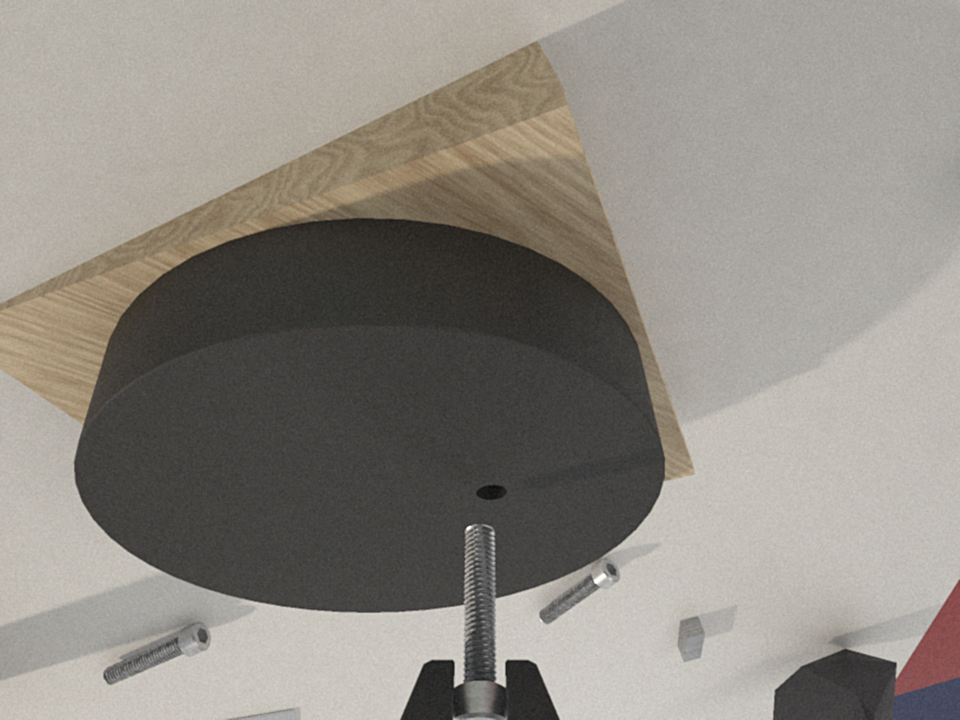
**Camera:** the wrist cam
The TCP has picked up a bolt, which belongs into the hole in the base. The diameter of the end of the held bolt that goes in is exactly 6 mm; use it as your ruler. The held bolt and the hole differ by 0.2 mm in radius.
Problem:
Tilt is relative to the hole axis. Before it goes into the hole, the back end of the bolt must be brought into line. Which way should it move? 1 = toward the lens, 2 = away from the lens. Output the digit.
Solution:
2
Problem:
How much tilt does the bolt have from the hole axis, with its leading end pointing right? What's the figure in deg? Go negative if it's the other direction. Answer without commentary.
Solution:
+3.2
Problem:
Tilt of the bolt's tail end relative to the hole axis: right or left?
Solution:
Left
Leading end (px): (480, 530)
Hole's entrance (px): (491, 492)
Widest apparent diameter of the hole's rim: 31 px
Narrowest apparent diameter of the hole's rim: 15 px
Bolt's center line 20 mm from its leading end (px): (480, 626)
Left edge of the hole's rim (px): (476, 493)
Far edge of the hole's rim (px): (492, 499)
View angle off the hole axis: 61.4°
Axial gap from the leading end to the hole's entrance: 0.0083 m
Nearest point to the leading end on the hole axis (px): (494, 529)
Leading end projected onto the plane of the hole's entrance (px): (477, 493)
